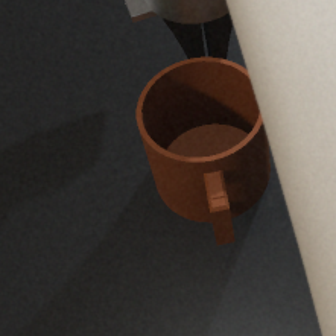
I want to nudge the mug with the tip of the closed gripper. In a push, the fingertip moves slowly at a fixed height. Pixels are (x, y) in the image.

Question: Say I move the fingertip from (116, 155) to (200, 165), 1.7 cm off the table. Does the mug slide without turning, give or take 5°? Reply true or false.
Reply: true
